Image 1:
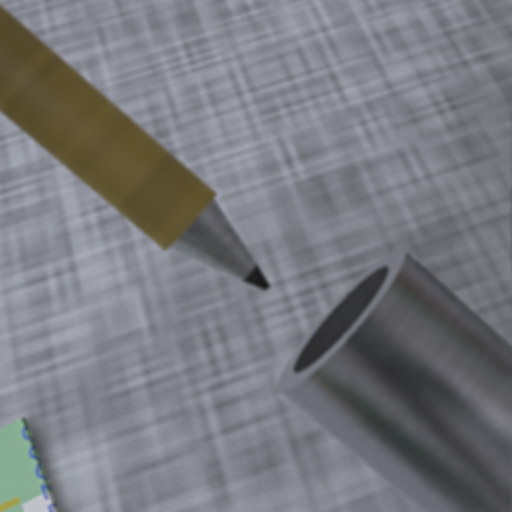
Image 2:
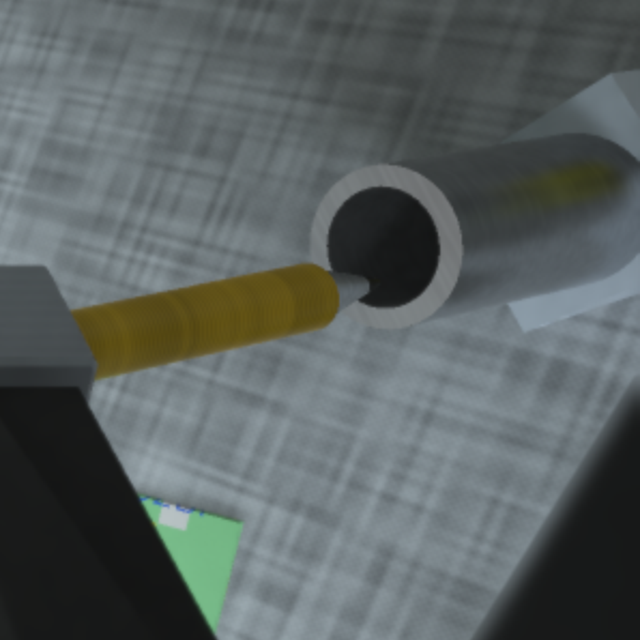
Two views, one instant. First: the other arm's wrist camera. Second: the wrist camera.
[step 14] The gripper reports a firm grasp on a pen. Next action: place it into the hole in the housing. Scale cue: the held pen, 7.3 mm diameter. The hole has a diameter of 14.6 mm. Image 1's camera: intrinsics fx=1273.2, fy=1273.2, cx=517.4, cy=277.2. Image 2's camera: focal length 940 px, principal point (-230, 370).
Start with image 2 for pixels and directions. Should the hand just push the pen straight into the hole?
Not yet. Shift the pen 3.8 mm up in the image and 6.0 mm farther from the camera. Then guide it straight in.
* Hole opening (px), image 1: (340, 318)
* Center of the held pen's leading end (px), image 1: (268, 288)
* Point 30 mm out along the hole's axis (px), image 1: (110, 119)
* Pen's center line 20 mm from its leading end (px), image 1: (103, 146)
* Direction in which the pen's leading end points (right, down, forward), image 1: [0.71, 0.66, 0.26]
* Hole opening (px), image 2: (380, 248)
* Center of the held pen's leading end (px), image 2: (377, 282)
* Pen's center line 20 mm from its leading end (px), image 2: (231, 313)
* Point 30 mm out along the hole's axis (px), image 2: (172, 289)
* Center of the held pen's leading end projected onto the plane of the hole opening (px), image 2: (434, 270)
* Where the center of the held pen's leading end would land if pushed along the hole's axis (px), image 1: (334, 344)
